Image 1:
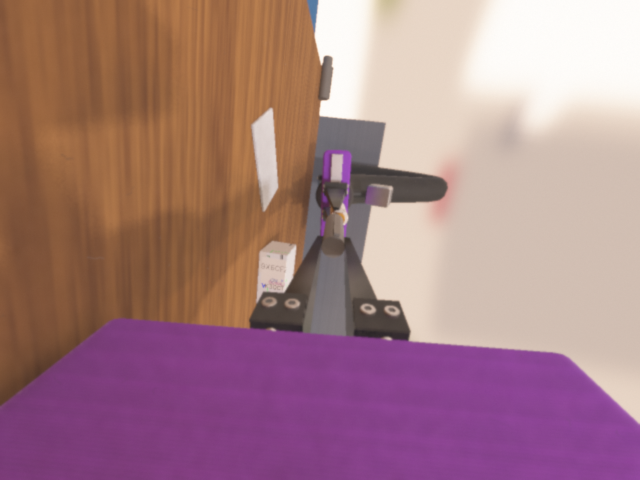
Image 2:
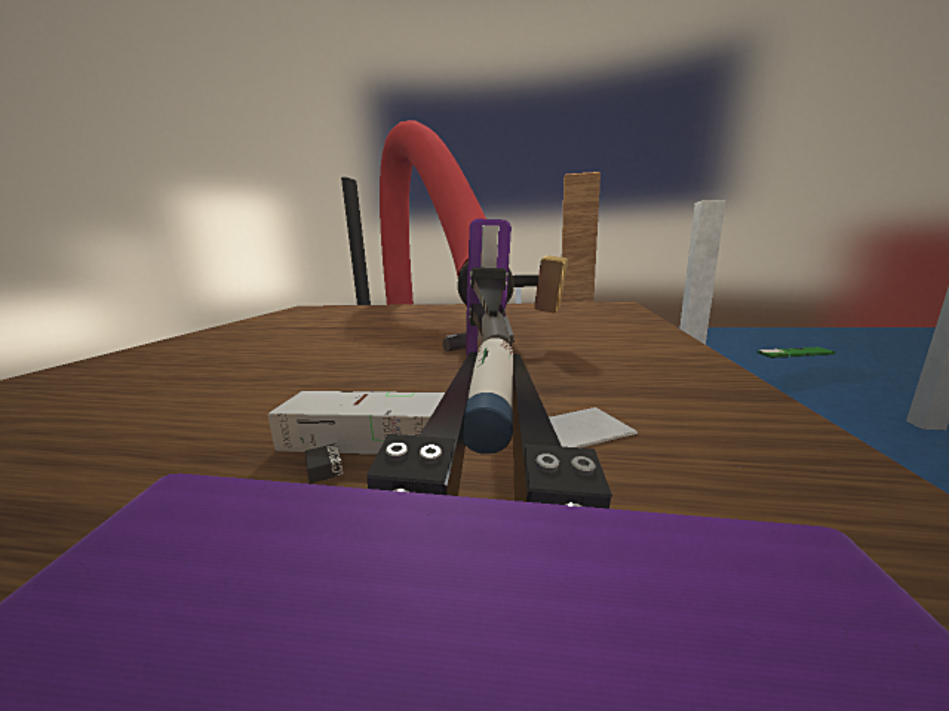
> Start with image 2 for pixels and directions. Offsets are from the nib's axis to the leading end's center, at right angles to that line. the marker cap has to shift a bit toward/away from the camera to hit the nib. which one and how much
toward, 4.7 mm

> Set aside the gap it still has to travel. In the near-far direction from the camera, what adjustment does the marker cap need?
Move it nearer the camera.

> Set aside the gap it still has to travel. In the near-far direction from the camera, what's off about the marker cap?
It's too far from the camera.

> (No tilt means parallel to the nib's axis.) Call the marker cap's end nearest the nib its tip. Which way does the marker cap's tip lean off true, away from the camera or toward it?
Toward

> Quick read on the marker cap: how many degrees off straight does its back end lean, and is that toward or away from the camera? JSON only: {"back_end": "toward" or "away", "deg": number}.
{"back_end": "away", "deg": 2}

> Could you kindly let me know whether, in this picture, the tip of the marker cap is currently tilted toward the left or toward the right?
The tip is tilted toward the right.

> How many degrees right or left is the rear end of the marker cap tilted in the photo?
5° left.
